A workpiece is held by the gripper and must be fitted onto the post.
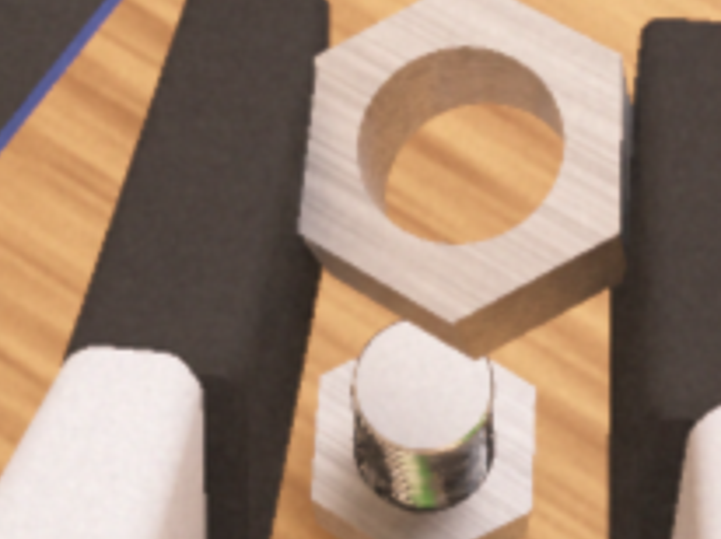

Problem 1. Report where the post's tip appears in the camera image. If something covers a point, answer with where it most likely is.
(423, 383)

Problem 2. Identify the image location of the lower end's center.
(481, 195)

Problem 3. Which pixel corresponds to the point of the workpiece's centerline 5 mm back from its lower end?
(469, 165)

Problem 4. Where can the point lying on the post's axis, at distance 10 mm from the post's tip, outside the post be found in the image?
(422, 336)

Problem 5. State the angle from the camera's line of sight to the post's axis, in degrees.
17 degrees

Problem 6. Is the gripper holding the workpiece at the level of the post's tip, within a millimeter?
No

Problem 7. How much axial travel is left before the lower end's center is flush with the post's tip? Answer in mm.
31 mm

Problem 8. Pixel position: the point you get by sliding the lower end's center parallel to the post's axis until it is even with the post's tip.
(472, 366)

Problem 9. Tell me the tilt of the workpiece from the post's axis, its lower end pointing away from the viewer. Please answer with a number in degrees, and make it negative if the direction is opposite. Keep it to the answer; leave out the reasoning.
4

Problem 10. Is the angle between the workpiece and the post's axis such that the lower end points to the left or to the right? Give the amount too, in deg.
Right, 9 degrees

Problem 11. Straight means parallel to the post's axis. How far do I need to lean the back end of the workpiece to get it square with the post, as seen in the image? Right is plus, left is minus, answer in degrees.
9°

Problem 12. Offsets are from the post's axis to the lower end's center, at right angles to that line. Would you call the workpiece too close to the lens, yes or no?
No

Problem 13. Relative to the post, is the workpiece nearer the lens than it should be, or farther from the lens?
Farther

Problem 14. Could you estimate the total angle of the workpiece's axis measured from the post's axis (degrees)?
10 degrees
